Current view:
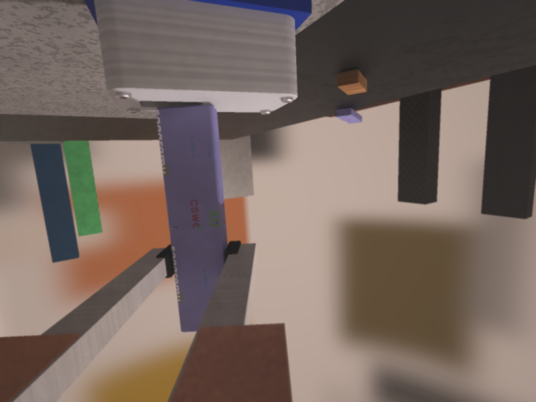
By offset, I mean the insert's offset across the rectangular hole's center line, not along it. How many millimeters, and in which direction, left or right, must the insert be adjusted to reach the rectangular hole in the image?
6.5 mm, left
